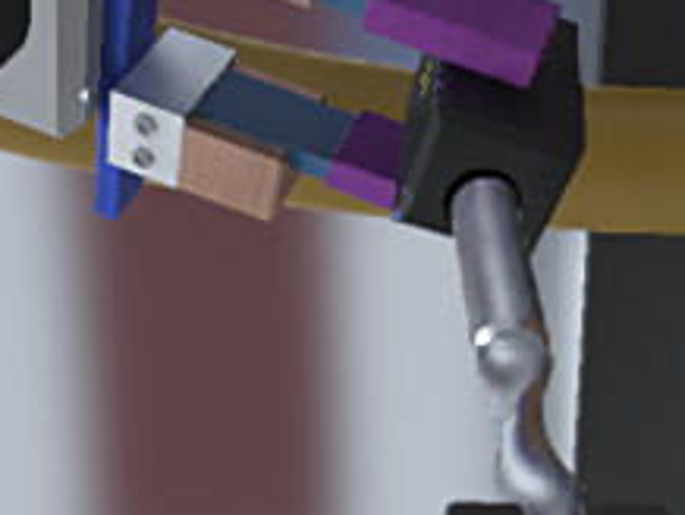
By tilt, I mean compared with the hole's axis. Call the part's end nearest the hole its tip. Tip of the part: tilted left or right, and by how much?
Left by 7°

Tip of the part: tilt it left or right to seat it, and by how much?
Right by 7°

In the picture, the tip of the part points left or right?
left

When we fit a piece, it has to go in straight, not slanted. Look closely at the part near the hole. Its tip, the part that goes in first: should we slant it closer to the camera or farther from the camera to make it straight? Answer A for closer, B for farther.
A

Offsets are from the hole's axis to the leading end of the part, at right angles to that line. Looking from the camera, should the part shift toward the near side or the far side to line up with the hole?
Far side
